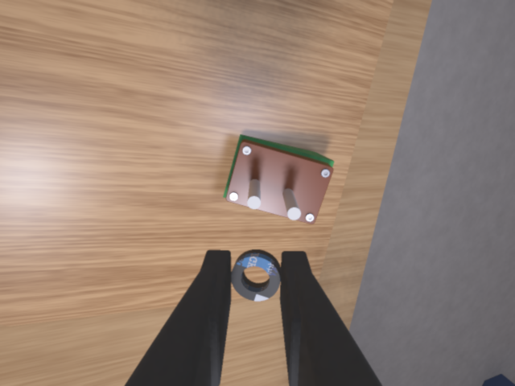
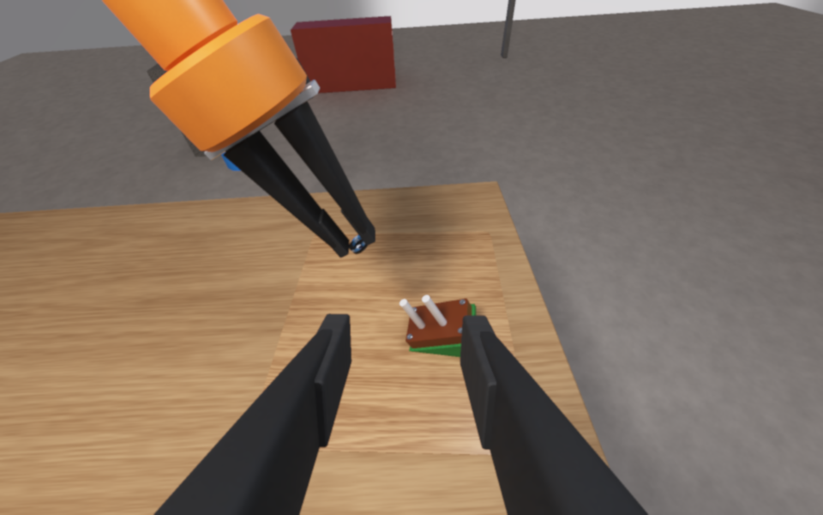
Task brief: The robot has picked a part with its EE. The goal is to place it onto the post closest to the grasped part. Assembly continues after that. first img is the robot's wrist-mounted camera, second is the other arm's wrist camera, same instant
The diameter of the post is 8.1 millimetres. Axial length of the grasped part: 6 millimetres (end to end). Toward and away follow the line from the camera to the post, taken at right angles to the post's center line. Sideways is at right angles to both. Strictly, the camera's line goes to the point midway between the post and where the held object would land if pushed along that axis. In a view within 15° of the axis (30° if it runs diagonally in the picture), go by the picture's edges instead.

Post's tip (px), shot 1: (254, 202)
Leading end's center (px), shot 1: (257, 270)
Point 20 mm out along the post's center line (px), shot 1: (253, 213)
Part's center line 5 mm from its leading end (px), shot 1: (255, 277)
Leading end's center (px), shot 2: (361, 246)
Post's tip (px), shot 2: (403, 302)
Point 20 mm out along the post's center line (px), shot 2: (393, 290)
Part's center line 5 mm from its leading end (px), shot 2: (357, 242)
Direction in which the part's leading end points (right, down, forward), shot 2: [0.56, 0.59, 0.58]
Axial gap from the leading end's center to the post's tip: 83.5 mm
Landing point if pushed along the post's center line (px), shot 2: (405, 301)
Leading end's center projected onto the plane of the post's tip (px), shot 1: (257, 202)

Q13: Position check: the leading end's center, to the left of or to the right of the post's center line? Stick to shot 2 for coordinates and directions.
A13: Right

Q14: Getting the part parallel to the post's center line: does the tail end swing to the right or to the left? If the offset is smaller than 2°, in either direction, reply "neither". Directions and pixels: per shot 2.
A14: Right

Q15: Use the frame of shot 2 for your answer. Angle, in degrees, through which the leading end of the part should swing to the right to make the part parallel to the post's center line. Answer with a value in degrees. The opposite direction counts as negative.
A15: -7.4

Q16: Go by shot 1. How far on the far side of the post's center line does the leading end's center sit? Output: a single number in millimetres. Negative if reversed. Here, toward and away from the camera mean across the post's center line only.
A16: 0.0

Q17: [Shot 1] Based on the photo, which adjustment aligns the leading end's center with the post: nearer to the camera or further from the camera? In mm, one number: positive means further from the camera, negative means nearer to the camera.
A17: 0.0
